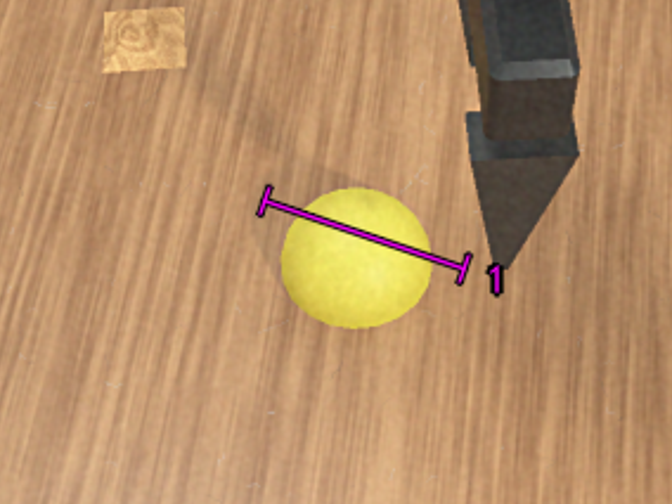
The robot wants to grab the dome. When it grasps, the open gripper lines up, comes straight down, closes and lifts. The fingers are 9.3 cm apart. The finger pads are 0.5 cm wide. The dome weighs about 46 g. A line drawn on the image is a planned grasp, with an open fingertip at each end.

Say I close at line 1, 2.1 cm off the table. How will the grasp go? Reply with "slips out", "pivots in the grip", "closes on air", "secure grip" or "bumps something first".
slips out
